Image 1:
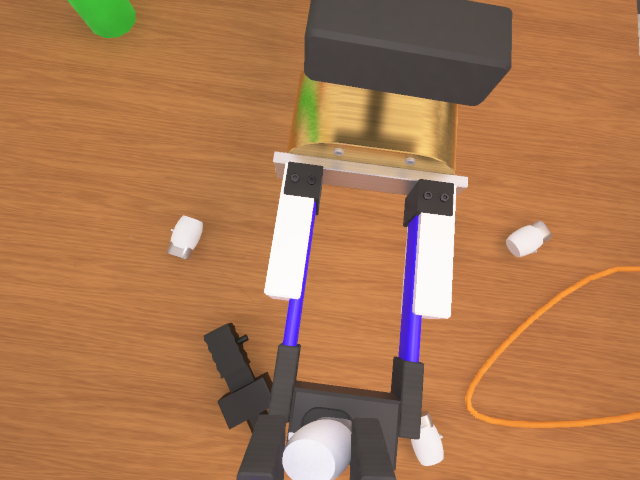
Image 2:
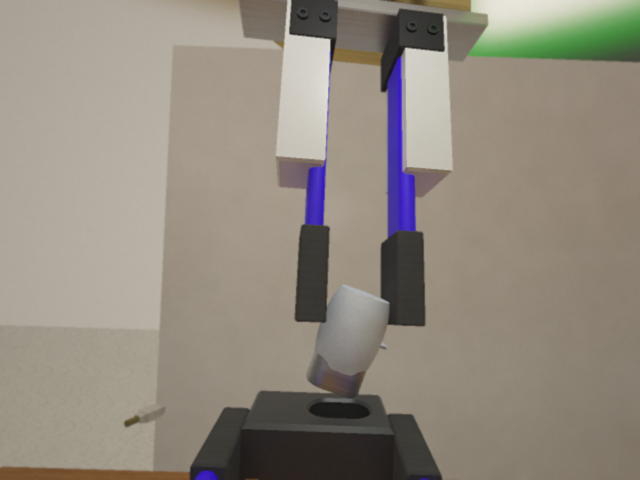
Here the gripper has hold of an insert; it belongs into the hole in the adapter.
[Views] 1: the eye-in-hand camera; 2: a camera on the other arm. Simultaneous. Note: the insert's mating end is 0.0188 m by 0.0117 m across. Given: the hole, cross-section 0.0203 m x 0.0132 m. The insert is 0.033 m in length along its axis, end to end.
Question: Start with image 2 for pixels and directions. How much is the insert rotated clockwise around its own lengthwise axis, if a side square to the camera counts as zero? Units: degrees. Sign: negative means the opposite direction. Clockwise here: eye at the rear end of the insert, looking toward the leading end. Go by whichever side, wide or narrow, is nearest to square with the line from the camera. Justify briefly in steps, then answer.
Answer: Across its leading end, its midline runs from [306, 377] to [355, 393]
Square to the camera, that would run from [306, 374] to [355, 396]
So it's rolled about 14° counterclockwise
Answer: -14
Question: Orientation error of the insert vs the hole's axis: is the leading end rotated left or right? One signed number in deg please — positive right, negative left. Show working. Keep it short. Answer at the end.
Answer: Leading end at [331, 385]
30 mm back along its center line: [362, 301]
If it were straight, that would be at [334, 295]
The difference has a component of 28.5 px right
At about 2.97 px/mm, that's 28.5 / 2.97 = 9.6 mm
Its rear end leans asin(9.6 / 30) = 19° that way, so its leading end points left
Answer: -19
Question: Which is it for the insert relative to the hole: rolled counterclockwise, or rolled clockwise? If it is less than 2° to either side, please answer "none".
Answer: Counterclockwise
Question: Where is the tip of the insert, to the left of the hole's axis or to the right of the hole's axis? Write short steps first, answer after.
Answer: Leading end at [331, 385], hole at [339, 407]
Gap along the axis ≈ 7.5 mm
Pushed straight in, it lands at [330, 408]
Its miss has a component of 9.4 px left
Scale that way ≈ 2.99 px/mm
Offset = 9.4 / 2.99 = 3.1 mm
Answer: Left
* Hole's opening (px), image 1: [327, 427]
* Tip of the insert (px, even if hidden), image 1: [336, 433]
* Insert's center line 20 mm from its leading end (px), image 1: [320, 449]
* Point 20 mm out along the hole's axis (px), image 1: [329, 445]
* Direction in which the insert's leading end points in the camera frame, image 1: [0.29, 0.24, 0.93]
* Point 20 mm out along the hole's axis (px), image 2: [341, 347]
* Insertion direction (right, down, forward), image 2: [-0.04, 1.00, -0.03]
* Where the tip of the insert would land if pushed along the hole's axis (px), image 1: [335, 427]
